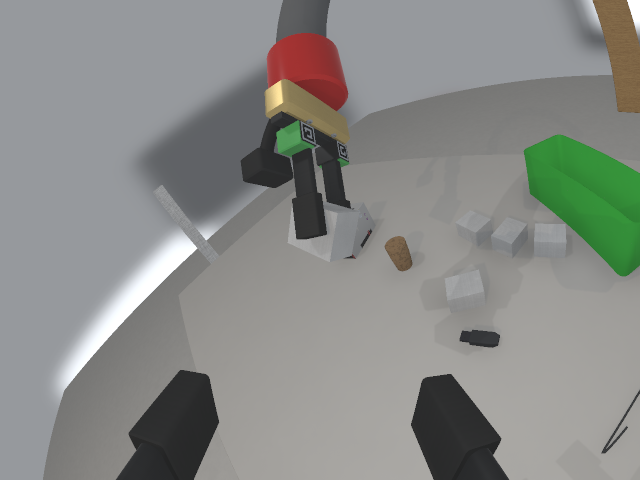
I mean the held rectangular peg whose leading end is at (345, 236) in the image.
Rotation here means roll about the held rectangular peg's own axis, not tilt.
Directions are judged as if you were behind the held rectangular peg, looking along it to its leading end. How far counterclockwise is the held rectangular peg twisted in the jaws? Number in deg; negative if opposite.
-9
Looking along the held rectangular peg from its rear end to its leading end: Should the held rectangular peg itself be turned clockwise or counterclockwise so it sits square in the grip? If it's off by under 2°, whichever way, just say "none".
counterclockwise
